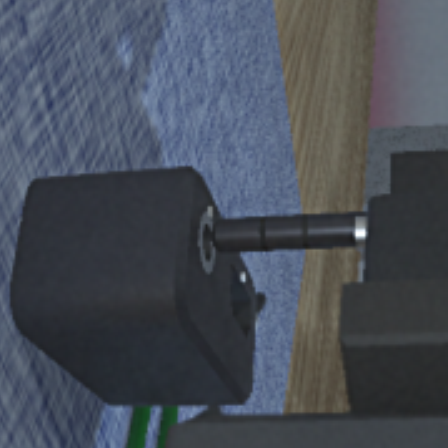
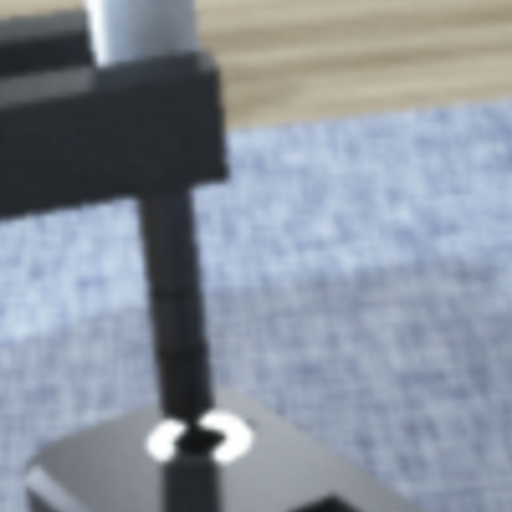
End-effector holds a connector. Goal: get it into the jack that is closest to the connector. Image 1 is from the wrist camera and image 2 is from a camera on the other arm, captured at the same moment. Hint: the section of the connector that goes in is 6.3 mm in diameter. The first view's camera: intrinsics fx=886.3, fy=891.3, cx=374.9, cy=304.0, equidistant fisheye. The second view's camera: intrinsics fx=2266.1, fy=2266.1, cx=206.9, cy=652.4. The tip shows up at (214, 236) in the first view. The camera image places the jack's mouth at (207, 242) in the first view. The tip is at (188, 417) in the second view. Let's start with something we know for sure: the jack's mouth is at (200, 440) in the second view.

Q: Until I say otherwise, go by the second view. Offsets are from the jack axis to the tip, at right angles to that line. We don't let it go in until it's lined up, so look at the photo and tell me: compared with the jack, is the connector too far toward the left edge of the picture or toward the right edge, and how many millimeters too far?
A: Toward the left edge, 1 mm

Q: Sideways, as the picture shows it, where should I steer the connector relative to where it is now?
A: Further right

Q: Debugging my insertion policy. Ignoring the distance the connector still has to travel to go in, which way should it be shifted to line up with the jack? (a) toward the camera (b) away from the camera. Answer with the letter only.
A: a

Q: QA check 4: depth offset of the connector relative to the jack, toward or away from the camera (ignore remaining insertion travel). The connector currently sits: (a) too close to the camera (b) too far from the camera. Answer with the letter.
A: b
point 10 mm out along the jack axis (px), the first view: (260, 240)
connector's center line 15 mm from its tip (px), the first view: (295, 232)
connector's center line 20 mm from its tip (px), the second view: (170, 257)
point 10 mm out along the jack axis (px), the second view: (191, 362)
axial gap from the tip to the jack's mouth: 2 mm
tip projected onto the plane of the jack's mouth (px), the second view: (190, 432)
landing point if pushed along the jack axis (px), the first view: (204, 236)
